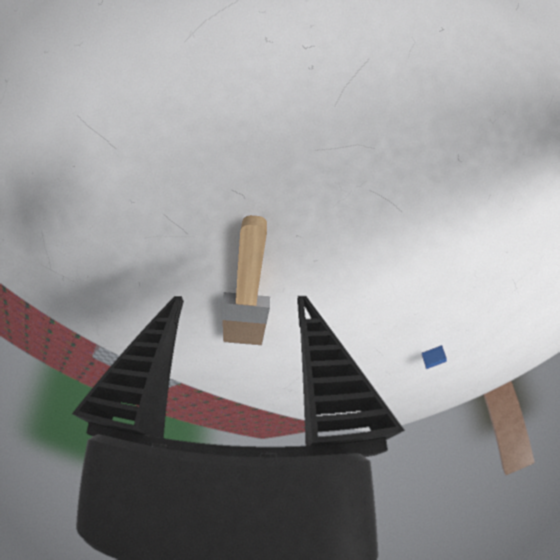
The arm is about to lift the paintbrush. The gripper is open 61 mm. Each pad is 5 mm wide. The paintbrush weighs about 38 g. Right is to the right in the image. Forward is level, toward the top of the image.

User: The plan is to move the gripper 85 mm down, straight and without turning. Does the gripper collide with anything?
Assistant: Yes

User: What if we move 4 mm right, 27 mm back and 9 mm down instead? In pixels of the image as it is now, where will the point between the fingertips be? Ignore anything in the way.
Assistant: (252, 315)
